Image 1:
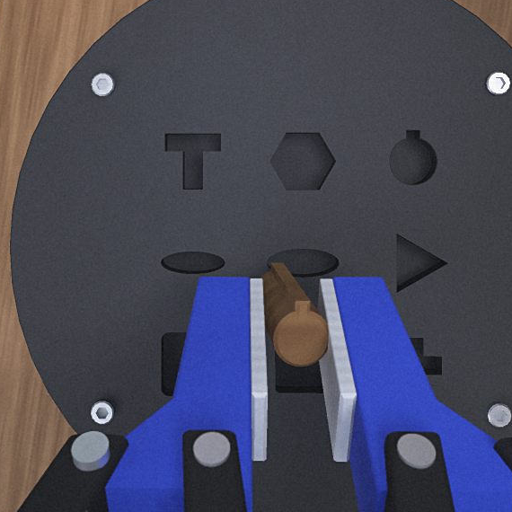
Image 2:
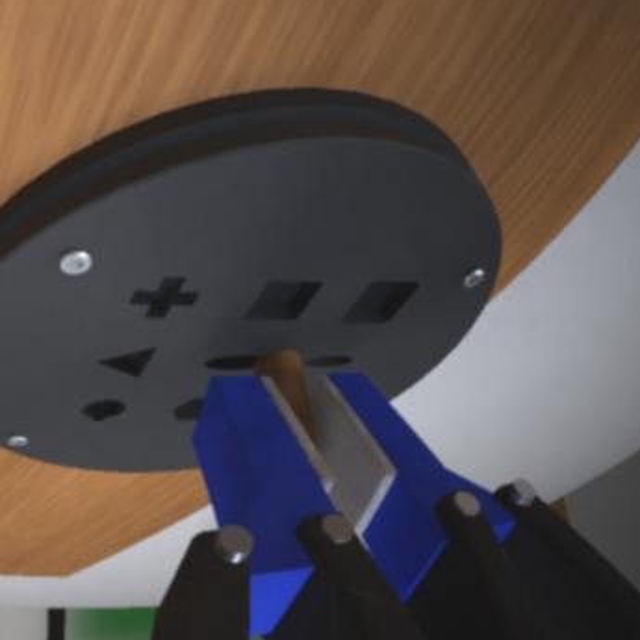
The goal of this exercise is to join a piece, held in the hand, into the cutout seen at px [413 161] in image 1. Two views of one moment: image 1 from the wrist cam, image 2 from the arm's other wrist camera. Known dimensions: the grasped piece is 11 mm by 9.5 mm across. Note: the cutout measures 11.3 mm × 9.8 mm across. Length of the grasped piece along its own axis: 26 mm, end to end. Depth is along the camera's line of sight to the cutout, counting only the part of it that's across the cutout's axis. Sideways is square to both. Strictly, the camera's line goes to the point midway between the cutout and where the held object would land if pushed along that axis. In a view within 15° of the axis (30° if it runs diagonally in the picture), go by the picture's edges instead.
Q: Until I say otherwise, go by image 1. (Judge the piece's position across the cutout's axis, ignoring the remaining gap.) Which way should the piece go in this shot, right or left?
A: It should go right.
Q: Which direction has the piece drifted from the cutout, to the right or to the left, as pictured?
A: It has drifted to the left.
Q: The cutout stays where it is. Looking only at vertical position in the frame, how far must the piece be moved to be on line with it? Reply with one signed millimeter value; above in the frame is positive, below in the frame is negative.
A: +26.7 mm
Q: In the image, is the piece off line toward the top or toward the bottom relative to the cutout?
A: Toward the bottom
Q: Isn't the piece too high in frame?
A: No
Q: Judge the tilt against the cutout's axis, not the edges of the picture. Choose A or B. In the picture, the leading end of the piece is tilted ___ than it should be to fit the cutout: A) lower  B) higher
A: B
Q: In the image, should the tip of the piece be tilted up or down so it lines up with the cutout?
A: down
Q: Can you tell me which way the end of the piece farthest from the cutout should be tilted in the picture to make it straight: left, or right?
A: Left
